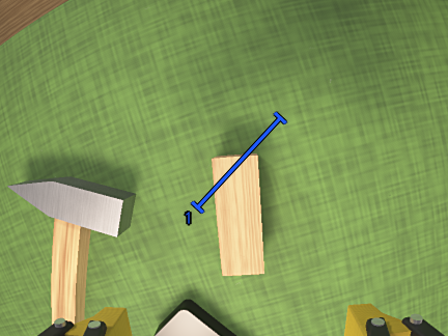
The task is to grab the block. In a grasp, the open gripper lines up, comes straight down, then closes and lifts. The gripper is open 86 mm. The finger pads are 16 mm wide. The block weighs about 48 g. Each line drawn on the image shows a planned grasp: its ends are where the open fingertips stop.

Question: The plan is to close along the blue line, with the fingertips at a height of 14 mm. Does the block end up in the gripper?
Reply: No
